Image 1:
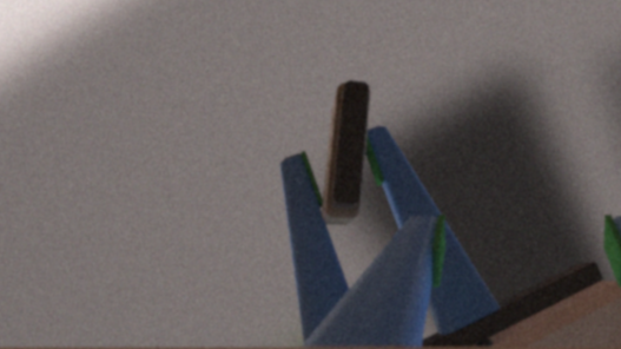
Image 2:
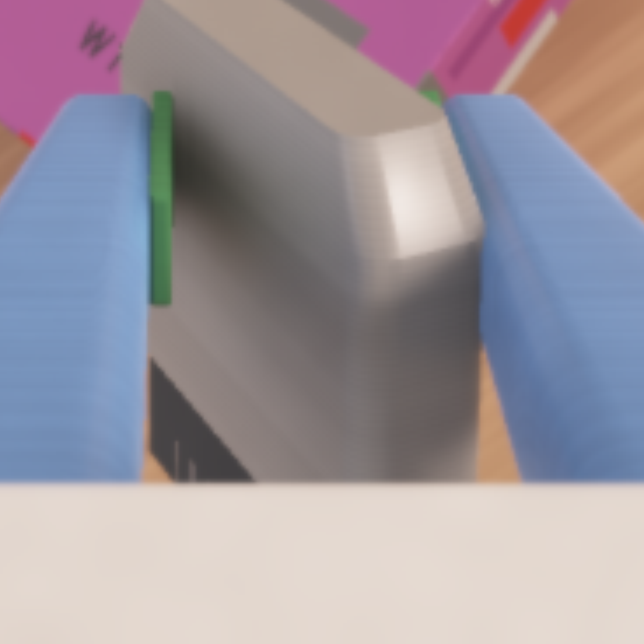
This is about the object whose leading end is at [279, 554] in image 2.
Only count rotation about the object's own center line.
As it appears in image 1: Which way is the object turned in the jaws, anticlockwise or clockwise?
Clockwise
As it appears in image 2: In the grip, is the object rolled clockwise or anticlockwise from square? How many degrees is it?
Anticlockwise, 25°
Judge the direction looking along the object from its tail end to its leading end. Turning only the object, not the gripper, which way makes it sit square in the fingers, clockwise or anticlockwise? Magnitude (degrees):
Clockwise, 25°
